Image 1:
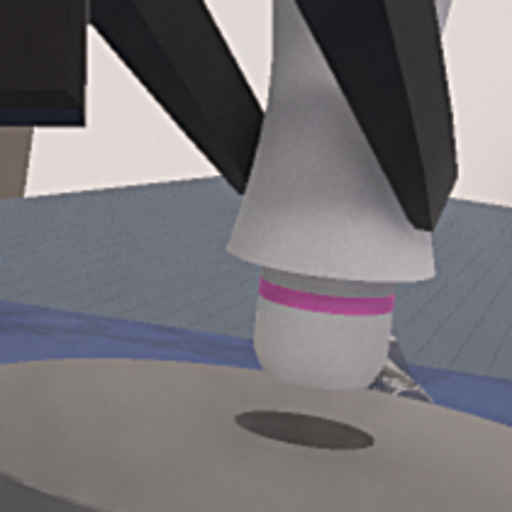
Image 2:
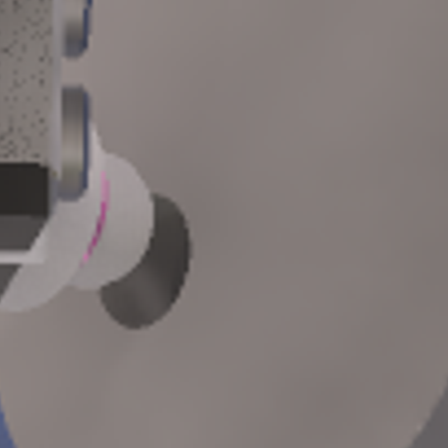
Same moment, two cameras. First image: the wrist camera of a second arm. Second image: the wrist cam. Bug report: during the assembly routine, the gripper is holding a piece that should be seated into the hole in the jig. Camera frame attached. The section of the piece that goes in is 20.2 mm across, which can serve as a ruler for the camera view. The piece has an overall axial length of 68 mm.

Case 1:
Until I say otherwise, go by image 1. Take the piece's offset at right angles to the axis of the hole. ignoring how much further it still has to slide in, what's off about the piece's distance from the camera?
it's too close

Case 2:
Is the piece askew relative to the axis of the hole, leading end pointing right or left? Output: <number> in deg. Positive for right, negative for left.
+2

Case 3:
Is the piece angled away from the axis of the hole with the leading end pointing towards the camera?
no

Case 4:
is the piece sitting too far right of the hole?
yes

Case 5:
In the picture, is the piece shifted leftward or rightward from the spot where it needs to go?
It's shifted rightward.

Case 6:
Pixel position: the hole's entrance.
(304, 429)

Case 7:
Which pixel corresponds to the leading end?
(317, 374)

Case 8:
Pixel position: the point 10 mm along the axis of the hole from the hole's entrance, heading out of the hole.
(314, 365)

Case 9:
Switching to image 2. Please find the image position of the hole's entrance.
(141, 261)

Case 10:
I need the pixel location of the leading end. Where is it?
(113, 226)

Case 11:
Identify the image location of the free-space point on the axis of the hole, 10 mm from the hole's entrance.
(94, 250)

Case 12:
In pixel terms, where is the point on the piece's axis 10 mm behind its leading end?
(65, 213)

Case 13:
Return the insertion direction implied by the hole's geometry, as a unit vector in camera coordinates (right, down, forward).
[0.78, 0.09, 0.62]

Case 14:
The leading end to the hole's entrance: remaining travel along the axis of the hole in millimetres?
9.6 mm

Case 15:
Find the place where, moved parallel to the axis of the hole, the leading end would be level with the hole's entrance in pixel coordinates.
(159, 237)

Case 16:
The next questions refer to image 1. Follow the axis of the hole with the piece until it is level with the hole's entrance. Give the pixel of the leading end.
(308, 437)
